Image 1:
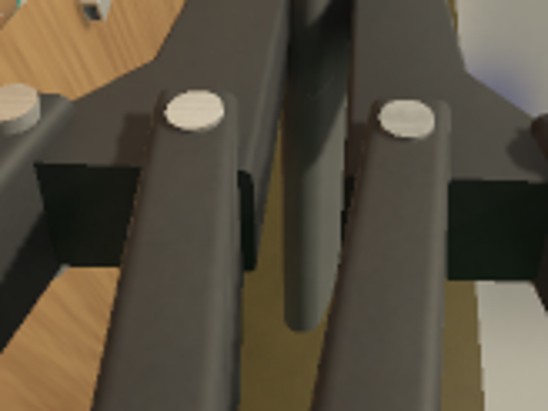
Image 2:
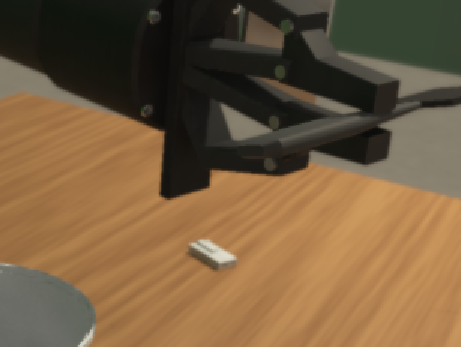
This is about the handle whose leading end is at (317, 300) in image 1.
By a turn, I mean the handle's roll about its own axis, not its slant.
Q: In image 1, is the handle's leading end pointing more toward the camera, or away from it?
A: away

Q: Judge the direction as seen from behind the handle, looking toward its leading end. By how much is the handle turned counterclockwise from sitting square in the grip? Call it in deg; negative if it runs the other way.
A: -19

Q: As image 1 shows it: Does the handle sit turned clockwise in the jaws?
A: yes

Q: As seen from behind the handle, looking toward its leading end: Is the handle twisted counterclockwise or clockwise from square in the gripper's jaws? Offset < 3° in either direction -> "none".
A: clockwise

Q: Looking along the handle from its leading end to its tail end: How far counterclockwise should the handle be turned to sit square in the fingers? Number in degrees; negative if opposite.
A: -19
